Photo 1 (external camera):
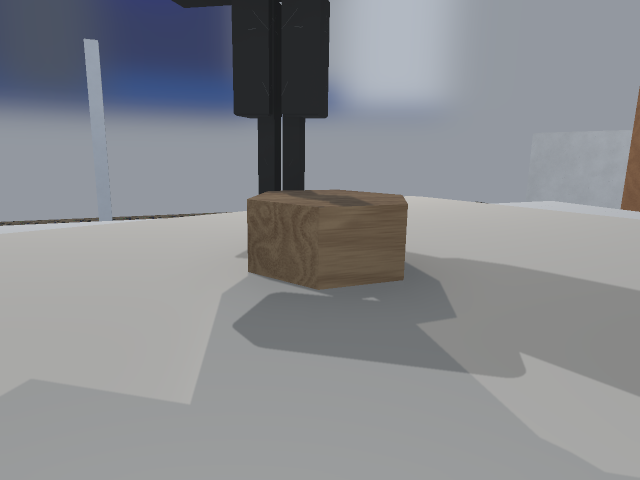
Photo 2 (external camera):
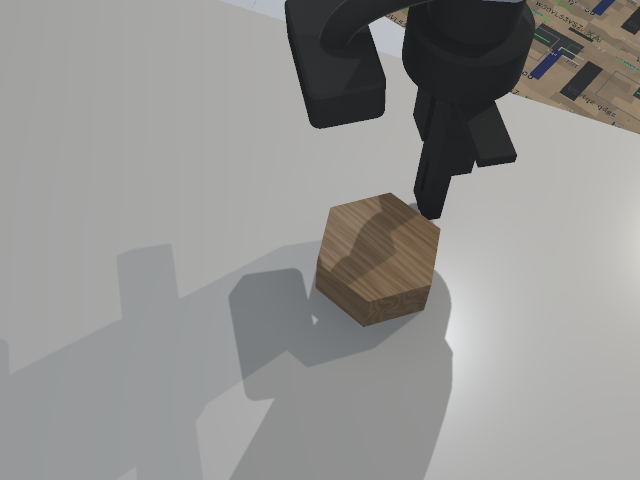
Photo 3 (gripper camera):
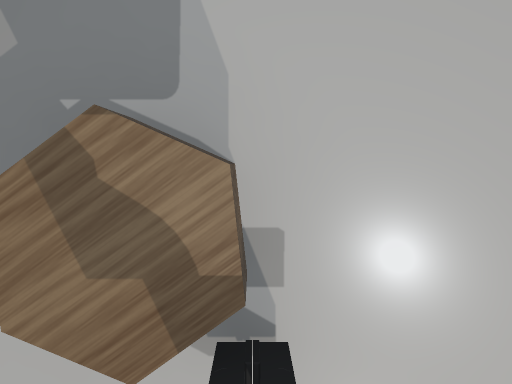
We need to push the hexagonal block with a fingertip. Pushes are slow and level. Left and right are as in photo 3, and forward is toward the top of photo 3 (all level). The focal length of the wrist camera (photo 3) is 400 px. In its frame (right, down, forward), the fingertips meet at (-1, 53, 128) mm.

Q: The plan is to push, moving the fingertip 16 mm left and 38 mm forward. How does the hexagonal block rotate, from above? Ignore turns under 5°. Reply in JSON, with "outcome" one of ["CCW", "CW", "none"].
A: {"outcome": "CCW"}

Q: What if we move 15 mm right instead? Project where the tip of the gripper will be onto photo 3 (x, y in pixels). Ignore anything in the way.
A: (300, 355)
